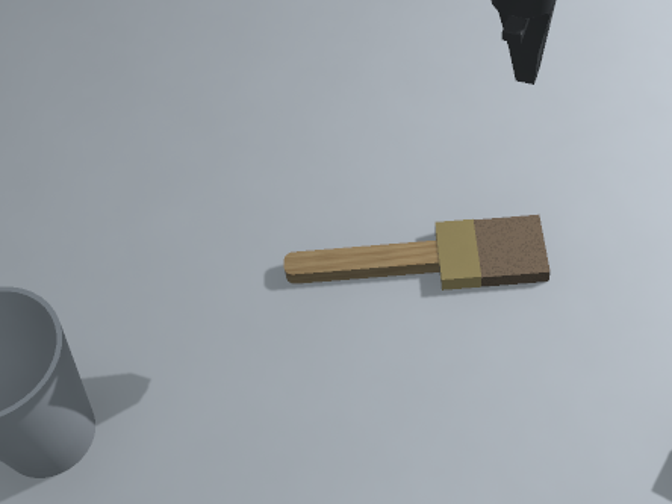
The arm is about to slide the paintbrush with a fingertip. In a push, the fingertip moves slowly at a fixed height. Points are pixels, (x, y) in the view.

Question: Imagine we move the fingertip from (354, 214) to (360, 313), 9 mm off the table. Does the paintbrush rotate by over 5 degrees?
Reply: Yes
